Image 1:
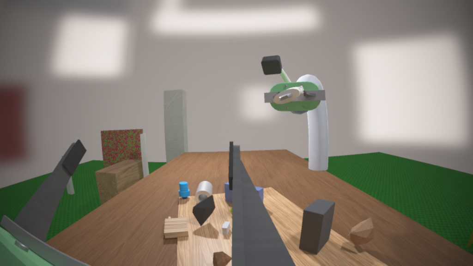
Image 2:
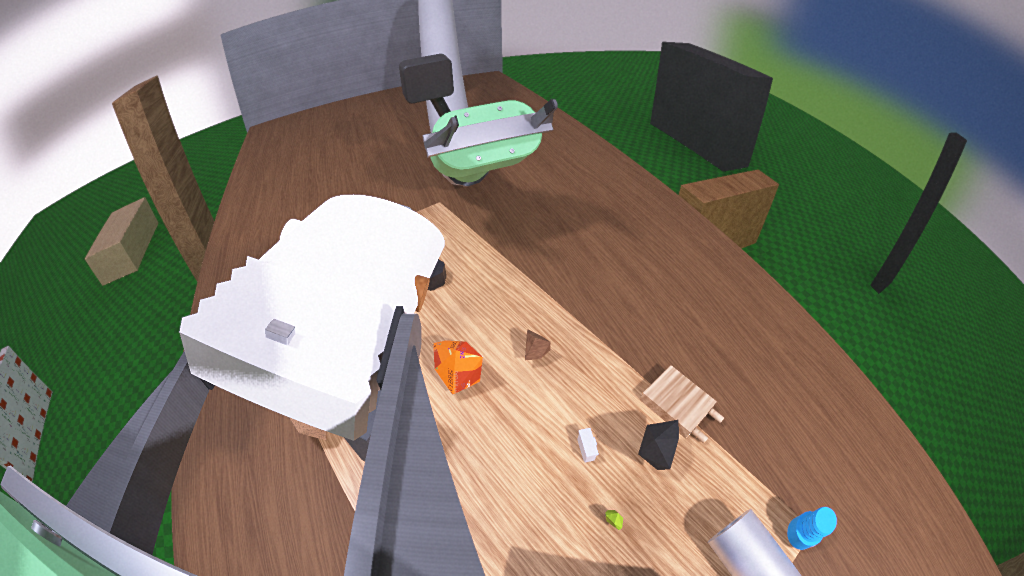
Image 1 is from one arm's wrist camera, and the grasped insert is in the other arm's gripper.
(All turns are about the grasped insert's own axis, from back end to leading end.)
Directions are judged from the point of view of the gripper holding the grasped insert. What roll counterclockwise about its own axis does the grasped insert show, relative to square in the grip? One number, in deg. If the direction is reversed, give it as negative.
-18
